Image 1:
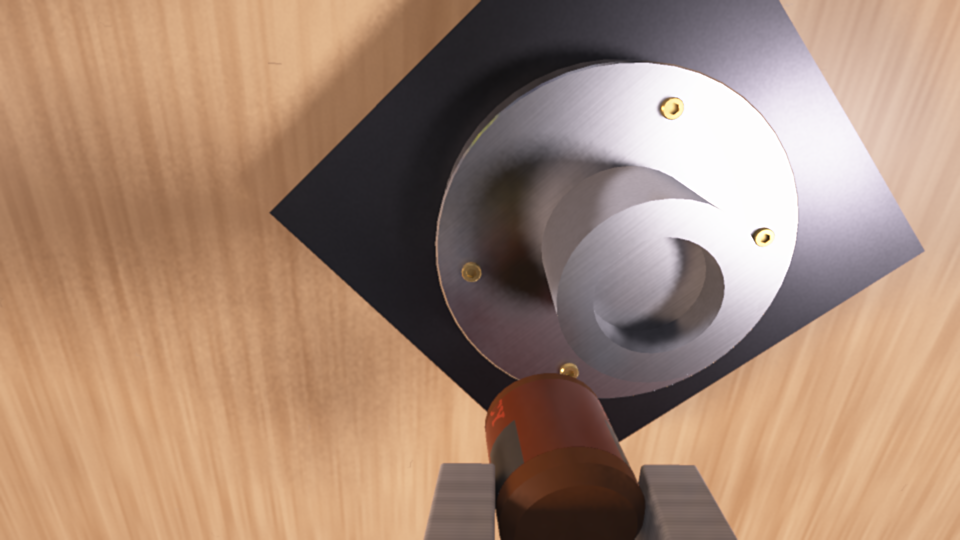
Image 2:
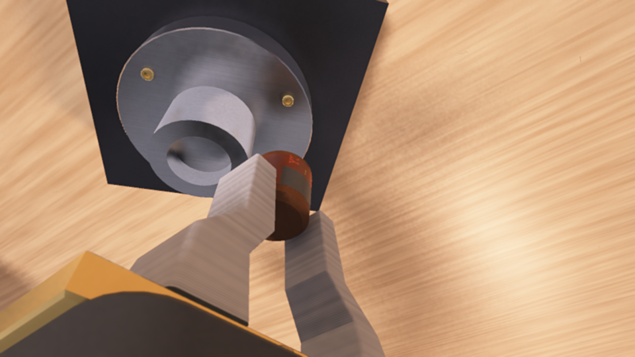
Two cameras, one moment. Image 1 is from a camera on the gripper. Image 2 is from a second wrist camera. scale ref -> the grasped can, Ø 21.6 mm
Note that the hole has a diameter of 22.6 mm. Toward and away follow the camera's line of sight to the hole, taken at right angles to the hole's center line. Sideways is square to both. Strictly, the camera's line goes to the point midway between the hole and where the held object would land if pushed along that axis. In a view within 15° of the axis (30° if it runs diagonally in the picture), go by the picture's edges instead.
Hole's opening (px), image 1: (658, 298)
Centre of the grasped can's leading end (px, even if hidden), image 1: (541, 415)
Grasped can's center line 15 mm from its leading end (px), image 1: (559, 477)
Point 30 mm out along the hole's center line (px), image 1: (737, 411)
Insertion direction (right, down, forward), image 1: [0.01, -0.40, 0.92]
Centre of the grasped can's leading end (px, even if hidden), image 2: (282, 172)
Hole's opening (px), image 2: (199, 162)
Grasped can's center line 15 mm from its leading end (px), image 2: (277, 199)
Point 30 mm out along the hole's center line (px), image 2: (176, 225)
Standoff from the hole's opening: 3.5 mm
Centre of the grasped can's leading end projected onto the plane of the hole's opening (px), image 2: (282, 166)
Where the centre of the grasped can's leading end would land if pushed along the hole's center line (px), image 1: (539, 403)

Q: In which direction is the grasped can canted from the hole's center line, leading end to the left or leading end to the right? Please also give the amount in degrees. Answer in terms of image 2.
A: 5 degrees right

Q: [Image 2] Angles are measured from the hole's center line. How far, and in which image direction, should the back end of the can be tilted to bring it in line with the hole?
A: 5° to the right

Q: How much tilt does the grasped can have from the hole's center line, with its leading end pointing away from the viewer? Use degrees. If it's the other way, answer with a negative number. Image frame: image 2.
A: 2

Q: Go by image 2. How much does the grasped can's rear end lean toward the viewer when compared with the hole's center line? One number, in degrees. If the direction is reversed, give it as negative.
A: 2
